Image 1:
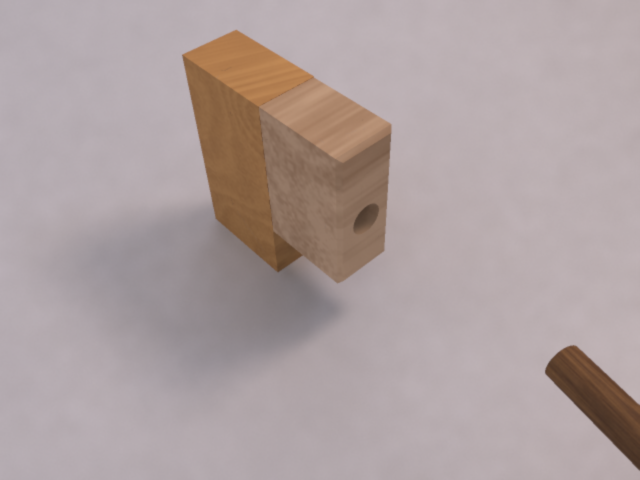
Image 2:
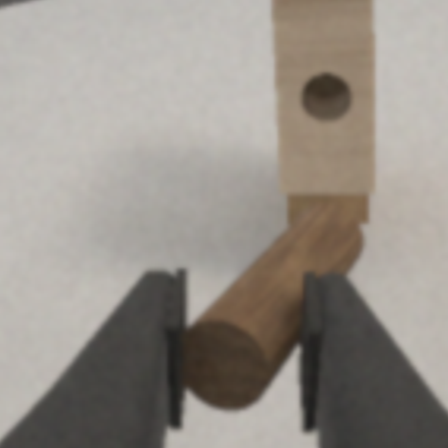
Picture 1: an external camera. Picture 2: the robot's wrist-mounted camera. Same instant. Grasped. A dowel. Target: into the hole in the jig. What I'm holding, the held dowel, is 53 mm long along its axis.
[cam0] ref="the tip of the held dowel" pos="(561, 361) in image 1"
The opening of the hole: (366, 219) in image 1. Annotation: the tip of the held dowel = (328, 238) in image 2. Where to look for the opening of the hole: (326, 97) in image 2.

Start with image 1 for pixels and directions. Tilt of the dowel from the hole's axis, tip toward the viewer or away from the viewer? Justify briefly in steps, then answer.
If it were straight, the dowel would be seen about 80° from end-on
It's seen about 67° from end-on
Its back end leans 80 - 67 = 13° toward the viewer, so its tip points away from the viewer
Final answer: Away
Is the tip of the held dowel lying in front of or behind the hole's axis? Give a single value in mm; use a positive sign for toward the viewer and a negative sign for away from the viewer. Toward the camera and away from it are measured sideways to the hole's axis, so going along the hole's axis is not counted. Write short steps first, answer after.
Image 1: tip at (561, 361), hole at (366, 219)
Image 2: tip at (328, 238), hole at (326, 97)
Let g be the gap along the axis, d the offset away from image 1's camera, and s the offset downward in image 1
s ≈ 0.1 mm
In image 1 it looks 76.4 mm out along the axis: 0.87 g + 0.49 d = 76.4
In image 2 it looks 25.3 mm out along the axis: 0.28 g + 0.77 d + 0.57 s = 25.3
Solving: g = 87.2 mm, d = 1.1 mm
Final answer: -1.1
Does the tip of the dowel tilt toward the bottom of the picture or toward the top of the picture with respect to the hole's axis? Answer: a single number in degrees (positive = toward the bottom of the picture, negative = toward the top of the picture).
-8
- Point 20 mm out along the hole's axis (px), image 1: (404, 247)
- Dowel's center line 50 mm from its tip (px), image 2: (228, 357)
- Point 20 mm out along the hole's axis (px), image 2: (326, 120)
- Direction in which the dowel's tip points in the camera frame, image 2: [0.38, -0.33, 0.86]
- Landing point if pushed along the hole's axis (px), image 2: (328, 100)
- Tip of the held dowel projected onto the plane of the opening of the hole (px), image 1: (367, 219)
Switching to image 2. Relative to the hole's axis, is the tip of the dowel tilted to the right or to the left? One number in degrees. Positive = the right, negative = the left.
15
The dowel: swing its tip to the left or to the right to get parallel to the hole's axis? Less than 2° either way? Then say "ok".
Left
